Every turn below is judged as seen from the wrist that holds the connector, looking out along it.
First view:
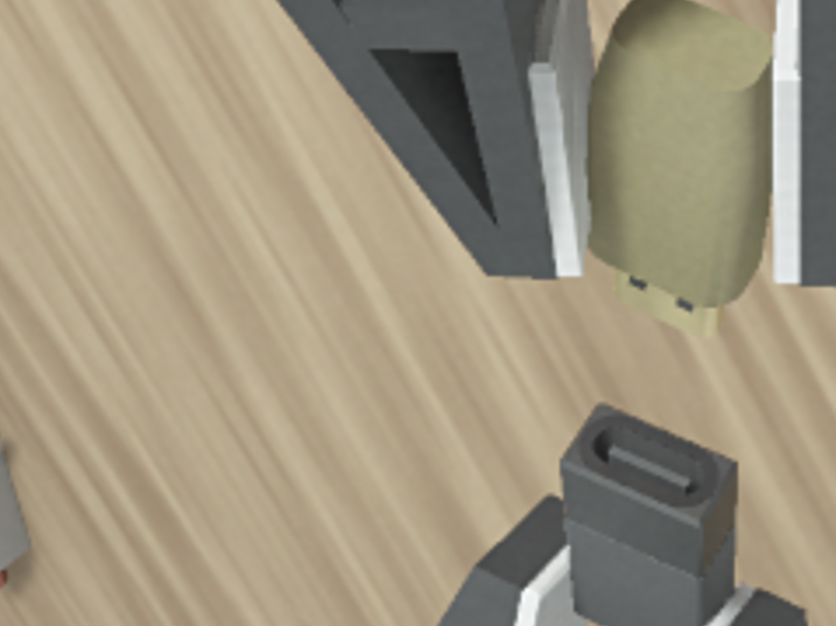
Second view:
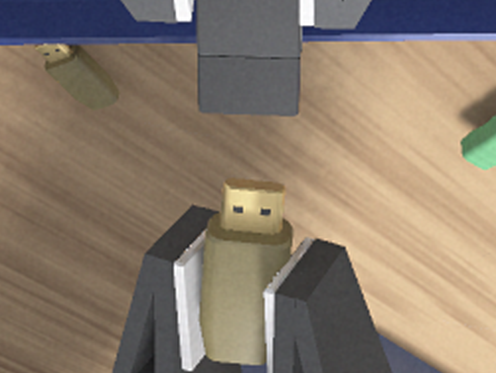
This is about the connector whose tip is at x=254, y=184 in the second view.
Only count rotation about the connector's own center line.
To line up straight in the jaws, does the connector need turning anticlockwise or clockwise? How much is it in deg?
anticlockwise, 23 degrees

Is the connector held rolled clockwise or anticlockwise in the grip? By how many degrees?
clockwise, 23 degrees
